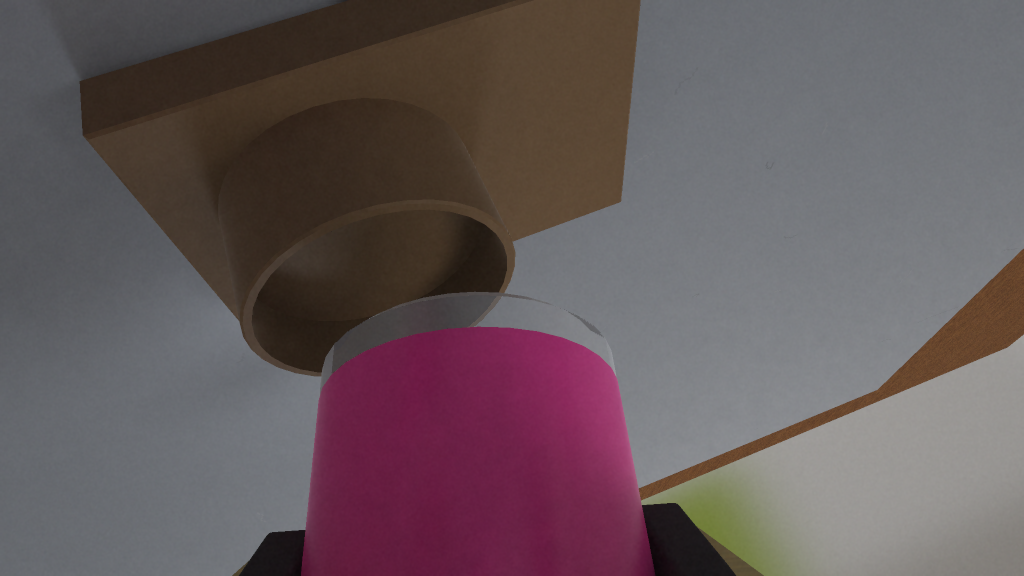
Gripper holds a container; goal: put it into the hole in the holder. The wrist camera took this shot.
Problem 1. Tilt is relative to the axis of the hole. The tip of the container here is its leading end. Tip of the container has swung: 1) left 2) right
2
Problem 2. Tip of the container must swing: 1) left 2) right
1
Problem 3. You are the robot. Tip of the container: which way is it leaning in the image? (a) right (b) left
a
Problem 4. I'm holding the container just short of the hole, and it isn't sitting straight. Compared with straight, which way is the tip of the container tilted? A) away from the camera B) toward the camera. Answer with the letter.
A
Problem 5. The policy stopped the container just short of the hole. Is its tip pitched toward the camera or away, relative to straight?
Its tip is pitched away from the camera.
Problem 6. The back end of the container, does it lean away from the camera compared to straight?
No
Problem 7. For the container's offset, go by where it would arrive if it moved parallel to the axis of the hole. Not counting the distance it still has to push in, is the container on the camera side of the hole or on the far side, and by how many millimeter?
On the camera side, 5.5 mm.
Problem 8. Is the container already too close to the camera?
Yes
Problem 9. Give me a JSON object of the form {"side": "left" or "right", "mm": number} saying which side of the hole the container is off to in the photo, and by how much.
{"side": "right", "mm": 8.4}
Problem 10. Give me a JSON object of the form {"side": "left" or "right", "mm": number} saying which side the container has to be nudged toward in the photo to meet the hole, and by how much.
{"side": "left", "mm": 8.4}
